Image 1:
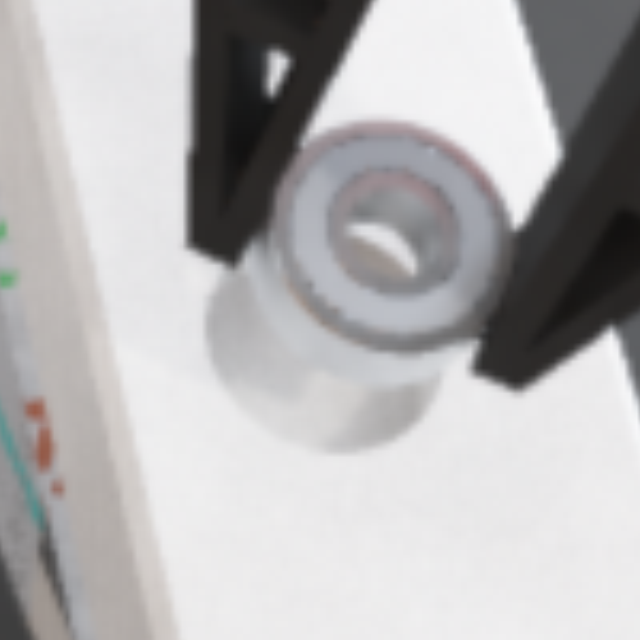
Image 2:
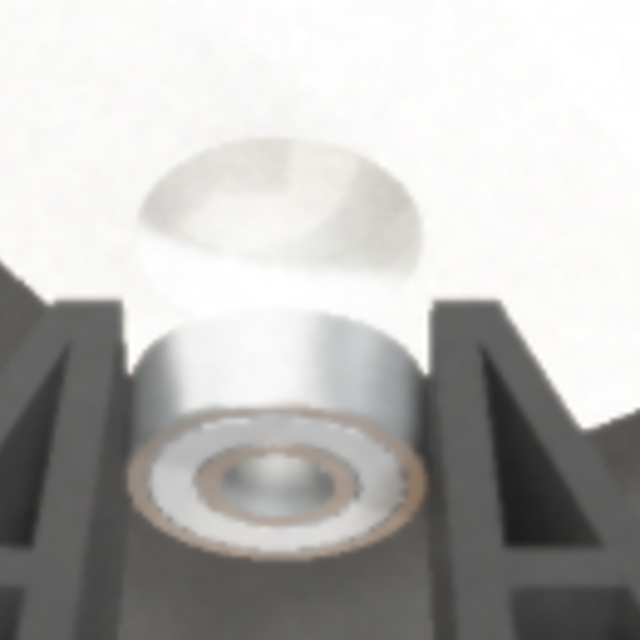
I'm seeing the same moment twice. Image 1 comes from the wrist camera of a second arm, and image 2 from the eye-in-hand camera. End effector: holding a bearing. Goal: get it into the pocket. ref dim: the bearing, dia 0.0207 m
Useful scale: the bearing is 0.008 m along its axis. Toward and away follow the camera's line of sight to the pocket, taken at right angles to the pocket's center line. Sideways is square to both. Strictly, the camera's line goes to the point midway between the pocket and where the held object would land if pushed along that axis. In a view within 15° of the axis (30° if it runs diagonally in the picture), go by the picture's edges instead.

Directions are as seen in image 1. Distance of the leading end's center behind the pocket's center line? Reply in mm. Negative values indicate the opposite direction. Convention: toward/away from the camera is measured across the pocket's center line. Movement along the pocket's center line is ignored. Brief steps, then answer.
Image 1: leading end at [371, 268], pocket at [326, 338]
Image 2: leading end at [278, 393], pocket at [279, 239]
Let g be the gap along the axis, d the offset away from image 1's camera, and s the offset to the right in image 1
s ≈ 0.1 mm
In image 1 it looks 6.8 mm out along the axis: 0.49 g + 0.87 d = 6.8
In image 2 it looks 10.7 mm out along the axis: 0.74 g - 0.67 d + 0.09 s = 10.7
Solving: g = 14.3 mm, d = -0.2 mm
So: -0.2
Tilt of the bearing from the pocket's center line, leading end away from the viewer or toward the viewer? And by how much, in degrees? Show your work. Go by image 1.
Leading end at [371, 268]
10 mm back along its center line: [402, 221]
If it were straight, that would be at [405, 213]
The difference has a component of 7.8 px toward the viewer
At about 10.58 px/mm, that's 7.8 / 10.58 = 0.7 mm
Its tail end leans asin(0.7 / 10) = 4° that way, so its leading end points away from the viewer
So: 4 degrees away
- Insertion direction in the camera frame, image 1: [-0.27, 0.51, 0.82]
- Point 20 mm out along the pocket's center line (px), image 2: [275, 458]
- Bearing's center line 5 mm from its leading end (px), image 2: [277, 454]
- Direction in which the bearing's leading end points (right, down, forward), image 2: [0.00, -0.74, 0.67]
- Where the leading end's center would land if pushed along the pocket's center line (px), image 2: [281, 242]
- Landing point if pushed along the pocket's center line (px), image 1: [326, 340]
